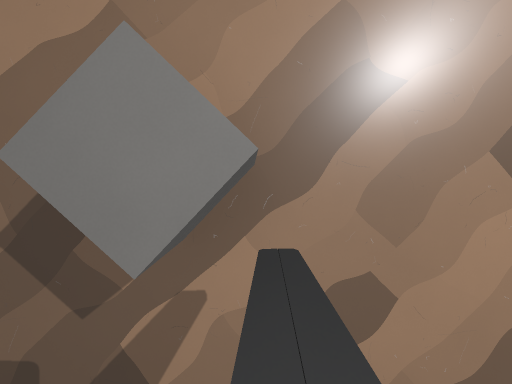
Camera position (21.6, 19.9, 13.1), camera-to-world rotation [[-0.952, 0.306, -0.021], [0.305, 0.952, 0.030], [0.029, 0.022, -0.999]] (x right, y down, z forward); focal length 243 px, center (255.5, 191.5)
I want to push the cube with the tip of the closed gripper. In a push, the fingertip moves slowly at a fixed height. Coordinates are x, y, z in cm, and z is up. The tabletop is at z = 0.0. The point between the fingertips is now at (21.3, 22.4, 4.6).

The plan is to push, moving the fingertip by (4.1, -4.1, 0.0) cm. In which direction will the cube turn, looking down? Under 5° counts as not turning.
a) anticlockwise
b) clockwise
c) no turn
b

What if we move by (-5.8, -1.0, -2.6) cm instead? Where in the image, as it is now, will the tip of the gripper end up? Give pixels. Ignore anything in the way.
(382, 178)

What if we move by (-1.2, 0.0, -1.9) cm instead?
(299, 232)
